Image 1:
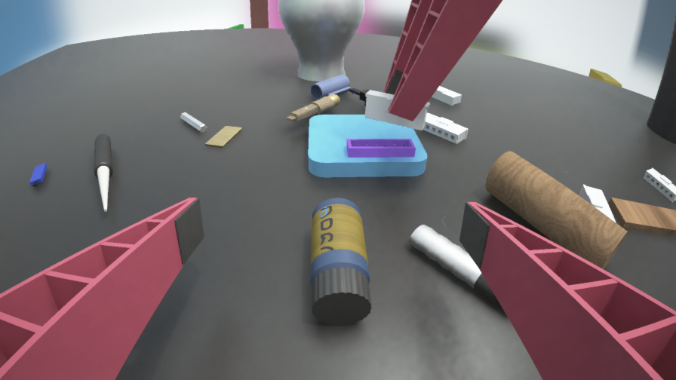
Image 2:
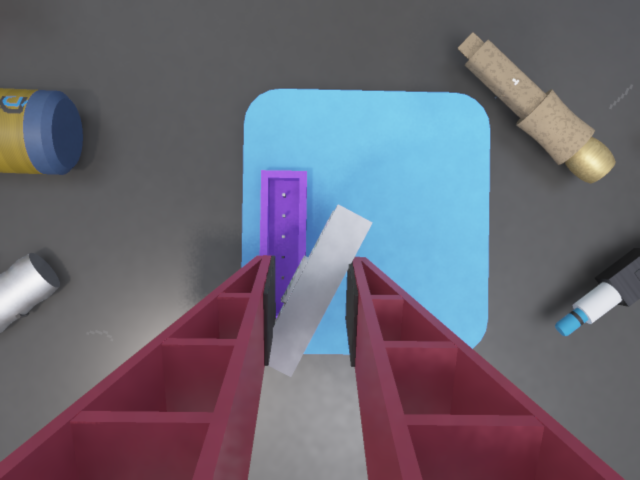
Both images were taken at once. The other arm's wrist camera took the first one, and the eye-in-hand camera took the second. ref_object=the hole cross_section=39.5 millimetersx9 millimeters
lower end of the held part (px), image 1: x=394, y=121
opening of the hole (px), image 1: x=381, y=143
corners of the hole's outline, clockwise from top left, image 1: x=350, y=140, x=408, y=140, x=412, y=146, x=351, y=146
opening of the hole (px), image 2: x=282, y=246
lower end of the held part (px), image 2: x=312, y=283
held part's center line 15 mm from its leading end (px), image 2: x=314, y=290
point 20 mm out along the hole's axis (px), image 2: x=279, y=247
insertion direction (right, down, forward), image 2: [-0.03, 0.01, 1.00]
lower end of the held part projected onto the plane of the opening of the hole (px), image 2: x=312, y=280
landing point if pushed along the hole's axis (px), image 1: x=392, y=137

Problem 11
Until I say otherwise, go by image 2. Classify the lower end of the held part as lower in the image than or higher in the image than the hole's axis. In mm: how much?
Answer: lower, 9.7 mm

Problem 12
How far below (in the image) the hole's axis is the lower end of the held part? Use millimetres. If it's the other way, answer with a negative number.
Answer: 9.7

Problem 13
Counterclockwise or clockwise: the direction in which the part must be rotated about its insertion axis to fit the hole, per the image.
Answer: counterclockwise

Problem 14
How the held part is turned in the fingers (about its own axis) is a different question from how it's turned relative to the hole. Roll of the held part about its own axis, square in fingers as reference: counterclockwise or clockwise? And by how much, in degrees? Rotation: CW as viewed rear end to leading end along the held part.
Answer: clockwise, 27°

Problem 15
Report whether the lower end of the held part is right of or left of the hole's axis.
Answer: right

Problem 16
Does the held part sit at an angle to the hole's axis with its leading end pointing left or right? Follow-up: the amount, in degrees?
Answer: left, 1°

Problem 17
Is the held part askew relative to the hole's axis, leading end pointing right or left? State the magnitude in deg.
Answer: left, 1°

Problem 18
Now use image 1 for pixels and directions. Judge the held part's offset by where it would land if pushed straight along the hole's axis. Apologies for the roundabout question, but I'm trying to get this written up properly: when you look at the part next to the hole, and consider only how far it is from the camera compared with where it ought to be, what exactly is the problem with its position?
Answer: It's too far from the camera

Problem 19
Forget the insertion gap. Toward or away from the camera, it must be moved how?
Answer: Toward the camera
